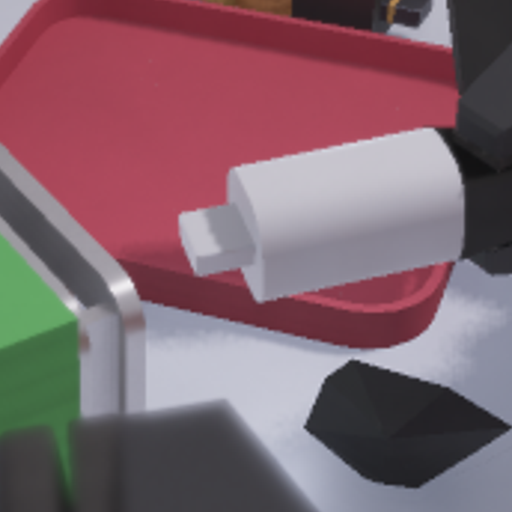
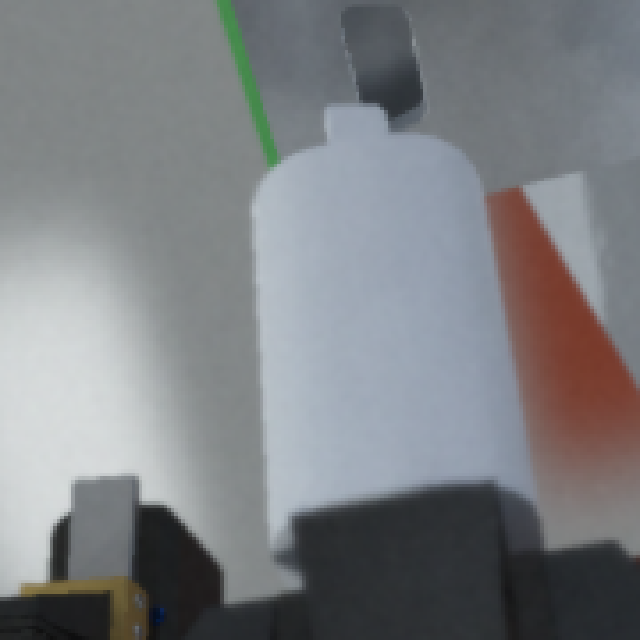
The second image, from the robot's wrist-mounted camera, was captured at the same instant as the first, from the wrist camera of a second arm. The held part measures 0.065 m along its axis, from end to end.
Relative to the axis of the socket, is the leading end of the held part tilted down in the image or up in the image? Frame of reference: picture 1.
Up
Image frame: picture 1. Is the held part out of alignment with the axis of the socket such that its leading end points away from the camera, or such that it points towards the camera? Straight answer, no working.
Away
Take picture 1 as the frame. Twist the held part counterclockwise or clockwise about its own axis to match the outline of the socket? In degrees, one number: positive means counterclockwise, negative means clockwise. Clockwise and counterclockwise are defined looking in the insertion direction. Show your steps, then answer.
Across its leading end, its midline runs from (187, 235) to (189, 259)
Matched to the socket, that would run from (187, 235) to (188, 259)
So it's rolled about 1° clockwise
Final answer: +1
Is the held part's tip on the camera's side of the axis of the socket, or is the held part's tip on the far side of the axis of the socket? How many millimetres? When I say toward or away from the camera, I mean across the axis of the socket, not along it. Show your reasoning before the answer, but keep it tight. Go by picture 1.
Picture 1: leading end at (188, 247), socket at (93, 304)
Picture 2: leading end at (365, 151), socket at (386, 71)
Let g be the gap along the axis, d the offset away from picture 1's camera, and s the offset downward in picture 1
s ≈ -2.9 mm
In picture 1 it looks 16.6 mm out along the axis: 0.92 g - 0.38 d = 16.6
In picture 2 it looks -3.6 mm across the axis (right is positive): 0.71 d + 0.7 s = -3.6
Solving: g = 17.1 mm, d = -2.2 mm
Final answer: 2.2 mm to the camera's side
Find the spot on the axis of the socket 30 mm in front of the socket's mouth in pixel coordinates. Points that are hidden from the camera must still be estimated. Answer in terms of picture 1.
(258, 241)
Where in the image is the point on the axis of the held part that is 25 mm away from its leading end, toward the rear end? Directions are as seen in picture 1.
(344, 214)
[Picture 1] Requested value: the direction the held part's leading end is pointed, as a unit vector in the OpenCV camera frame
[-0.97, 0.22, -0.12]
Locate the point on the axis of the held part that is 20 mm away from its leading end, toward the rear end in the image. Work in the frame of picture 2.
(386, 330)
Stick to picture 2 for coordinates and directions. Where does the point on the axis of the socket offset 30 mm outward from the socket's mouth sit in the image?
(425, 214)
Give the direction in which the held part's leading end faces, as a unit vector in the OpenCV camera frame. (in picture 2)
[-0.12, -0.88, 0.47]
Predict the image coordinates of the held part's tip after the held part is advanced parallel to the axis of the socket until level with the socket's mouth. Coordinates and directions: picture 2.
(349, 76)
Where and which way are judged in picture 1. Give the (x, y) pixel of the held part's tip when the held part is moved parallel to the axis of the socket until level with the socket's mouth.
(91, 283)
